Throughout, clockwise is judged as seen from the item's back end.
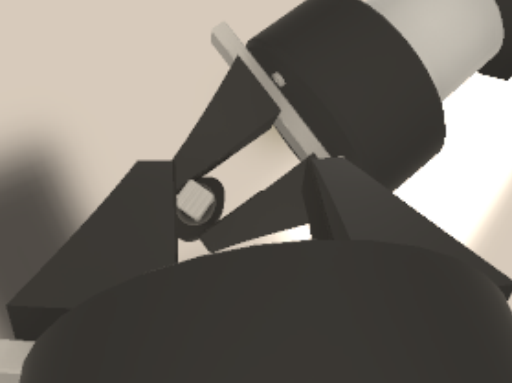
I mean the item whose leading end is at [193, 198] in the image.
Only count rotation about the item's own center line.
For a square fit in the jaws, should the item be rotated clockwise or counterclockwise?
Counterclockwise
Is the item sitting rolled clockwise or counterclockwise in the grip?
Clockwise
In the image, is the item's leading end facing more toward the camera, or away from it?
Toward
